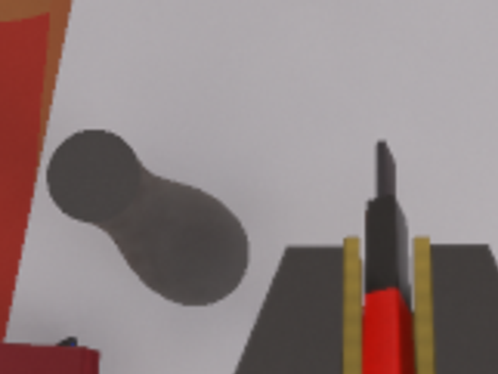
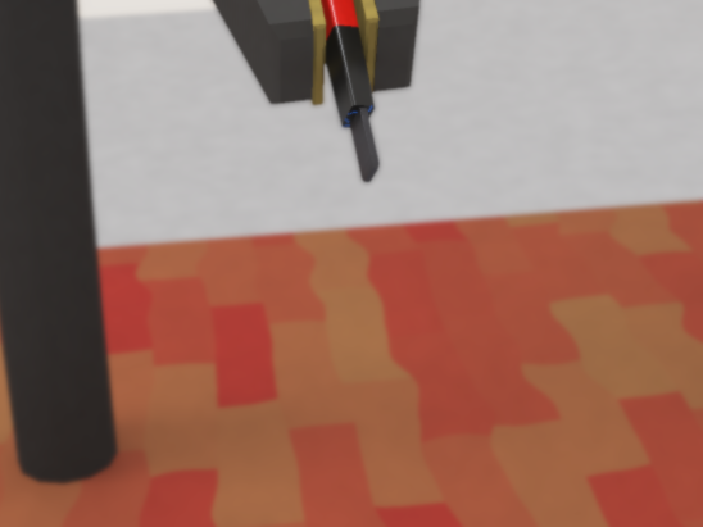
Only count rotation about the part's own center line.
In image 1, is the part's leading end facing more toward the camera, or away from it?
Away

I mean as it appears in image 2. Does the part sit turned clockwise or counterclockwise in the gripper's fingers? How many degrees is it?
Clockwise, 17.9°
